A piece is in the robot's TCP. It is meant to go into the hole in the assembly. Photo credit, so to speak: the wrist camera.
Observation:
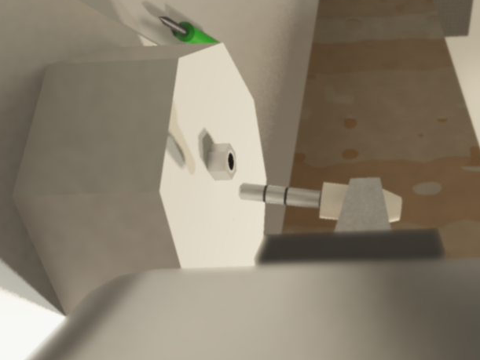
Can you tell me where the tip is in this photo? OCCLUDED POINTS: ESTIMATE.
(240, 190)

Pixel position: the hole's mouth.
(230, 161)

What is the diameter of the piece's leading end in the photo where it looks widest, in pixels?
12 px

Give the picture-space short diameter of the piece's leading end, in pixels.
3 px

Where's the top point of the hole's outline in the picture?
(230, 152)

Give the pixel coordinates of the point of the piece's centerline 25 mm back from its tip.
(308, 198)

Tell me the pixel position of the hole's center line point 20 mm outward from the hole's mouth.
(281, 159)

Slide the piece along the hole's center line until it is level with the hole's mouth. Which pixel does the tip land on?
(221, 191)

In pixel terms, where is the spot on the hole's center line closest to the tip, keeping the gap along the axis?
(248, 160)

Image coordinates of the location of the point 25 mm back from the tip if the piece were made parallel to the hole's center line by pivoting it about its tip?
(308, 188)

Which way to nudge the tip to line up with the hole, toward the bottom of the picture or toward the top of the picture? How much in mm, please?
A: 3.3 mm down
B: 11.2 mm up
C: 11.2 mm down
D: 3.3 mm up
B

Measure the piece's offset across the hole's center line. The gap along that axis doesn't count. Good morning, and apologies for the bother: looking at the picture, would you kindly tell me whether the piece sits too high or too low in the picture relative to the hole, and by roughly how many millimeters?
Too low, by 11.2 mm

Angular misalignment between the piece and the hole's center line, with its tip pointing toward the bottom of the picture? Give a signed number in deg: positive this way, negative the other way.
-9

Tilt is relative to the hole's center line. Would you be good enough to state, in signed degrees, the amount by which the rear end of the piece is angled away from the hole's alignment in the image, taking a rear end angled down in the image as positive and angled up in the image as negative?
+9°

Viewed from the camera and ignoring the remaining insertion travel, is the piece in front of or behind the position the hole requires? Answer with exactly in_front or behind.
in_front

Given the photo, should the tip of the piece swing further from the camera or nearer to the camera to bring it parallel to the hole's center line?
Further
